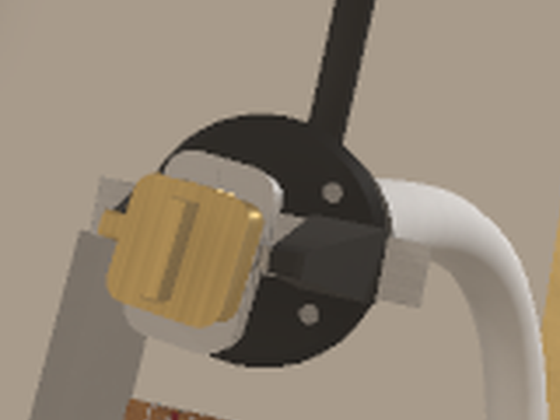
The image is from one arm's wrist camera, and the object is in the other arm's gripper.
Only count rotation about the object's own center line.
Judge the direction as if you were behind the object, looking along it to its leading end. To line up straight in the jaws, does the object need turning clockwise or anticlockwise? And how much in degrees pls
Clockwise, 6°
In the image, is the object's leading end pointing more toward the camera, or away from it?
Toward
